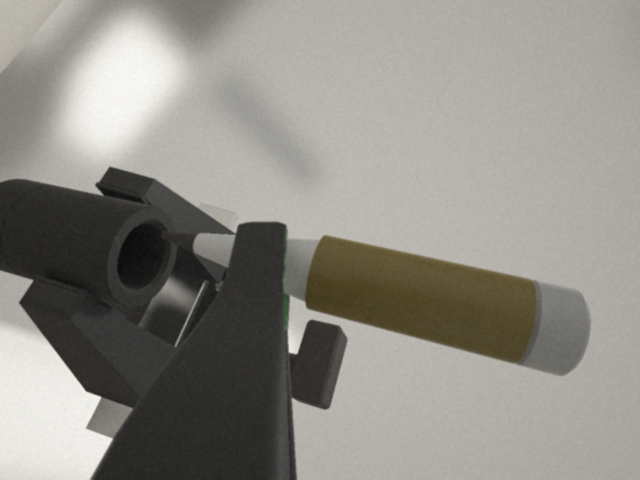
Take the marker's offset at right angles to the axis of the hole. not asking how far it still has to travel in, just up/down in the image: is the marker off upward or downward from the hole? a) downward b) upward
b
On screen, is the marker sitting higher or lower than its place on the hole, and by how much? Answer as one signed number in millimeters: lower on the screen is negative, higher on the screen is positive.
+7.0 mm
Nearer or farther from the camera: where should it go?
farther
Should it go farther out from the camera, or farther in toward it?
Farther out from the camera, 9.8 mm.
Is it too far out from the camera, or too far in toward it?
Too far in toward the camera, 9.8 mm.
